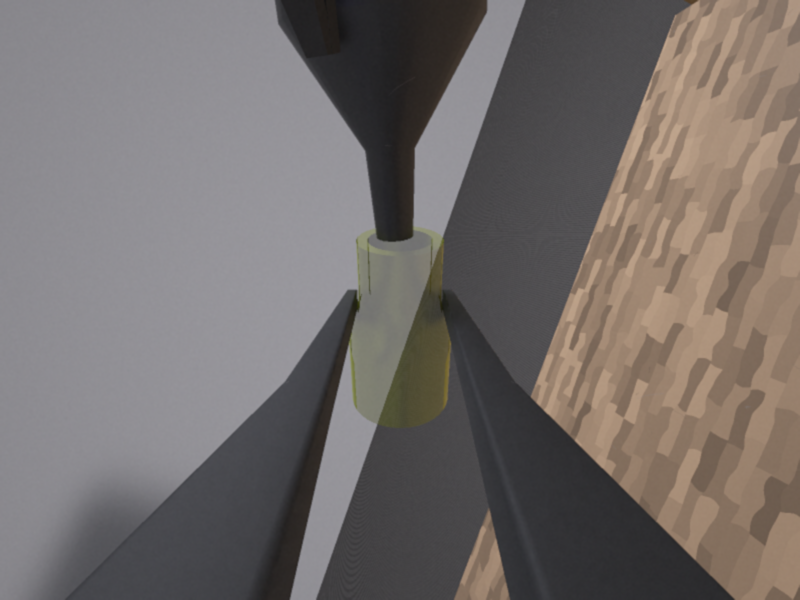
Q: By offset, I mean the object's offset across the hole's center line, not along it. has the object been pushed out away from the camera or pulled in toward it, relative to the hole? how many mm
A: pulled in toward the camera, 2 mm
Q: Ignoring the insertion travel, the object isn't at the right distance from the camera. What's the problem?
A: It's too close to the camera.
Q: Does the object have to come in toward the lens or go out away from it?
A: out
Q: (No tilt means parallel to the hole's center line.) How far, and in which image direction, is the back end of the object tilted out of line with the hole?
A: 3° to the left
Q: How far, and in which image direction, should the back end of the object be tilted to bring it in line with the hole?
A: 3° to the right
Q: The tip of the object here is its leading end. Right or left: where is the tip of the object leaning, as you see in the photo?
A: right
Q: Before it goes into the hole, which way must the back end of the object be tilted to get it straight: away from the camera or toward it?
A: The back end must be tilted 2° toward the camera.
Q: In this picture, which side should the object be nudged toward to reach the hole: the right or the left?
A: It should be nudged toward the right.
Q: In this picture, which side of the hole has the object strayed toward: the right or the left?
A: It has strayed toward the left.
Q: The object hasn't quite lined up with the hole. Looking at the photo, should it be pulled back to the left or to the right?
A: It should be pulled back to the right.
